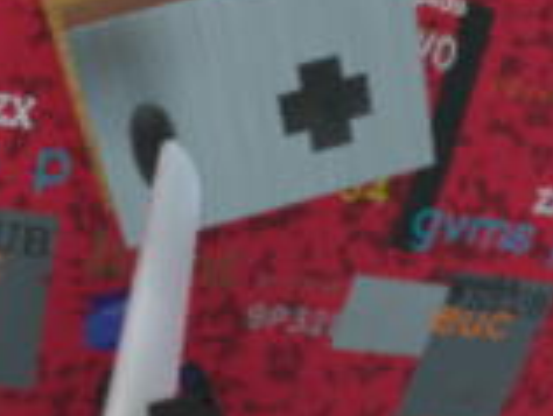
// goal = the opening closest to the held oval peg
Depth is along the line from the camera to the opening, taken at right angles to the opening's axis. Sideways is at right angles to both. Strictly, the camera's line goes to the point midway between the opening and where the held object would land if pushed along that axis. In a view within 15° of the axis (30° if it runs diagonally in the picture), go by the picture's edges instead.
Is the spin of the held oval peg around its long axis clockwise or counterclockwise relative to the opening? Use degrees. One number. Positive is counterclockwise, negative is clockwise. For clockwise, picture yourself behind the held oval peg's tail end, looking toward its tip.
1

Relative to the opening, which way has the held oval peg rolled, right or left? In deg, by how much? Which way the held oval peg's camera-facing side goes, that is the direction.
Left, 1 deg

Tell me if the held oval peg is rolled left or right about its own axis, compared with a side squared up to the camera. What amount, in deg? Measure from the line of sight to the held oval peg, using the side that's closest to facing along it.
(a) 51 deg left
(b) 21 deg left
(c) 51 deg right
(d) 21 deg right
b

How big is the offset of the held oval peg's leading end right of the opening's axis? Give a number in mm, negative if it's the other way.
3.1

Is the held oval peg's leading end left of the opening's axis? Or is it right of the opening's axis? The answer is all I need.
Right

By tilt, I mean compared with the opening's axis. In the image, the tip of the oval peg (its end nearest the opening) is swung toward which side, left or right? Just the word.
right

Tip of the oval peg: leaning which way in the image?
Right

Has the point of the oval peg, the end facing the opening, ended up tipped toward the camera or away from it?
Toward the camera

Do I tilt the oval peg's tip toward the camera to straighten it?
No.
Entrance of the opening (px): (156, 150)
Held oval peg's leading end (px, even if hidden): (180, 179)
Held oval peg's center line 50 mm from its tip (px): (156, 320)
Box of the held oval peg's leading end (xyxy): [161, 141, 198, 214]
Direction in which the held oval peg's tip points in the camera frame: [0.16, -0.59, 0.79]

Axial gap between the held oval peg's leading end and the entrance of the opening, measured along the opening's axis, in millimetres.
Unclear at this size: about 17 to 39 mm. A closer look would settle it.
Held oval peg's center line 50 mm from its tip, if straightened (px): (219, 281)
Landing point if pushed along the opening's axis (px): (167, 147)
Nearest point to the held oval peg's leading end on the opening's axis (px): (168, 182)
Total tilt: 17 deg
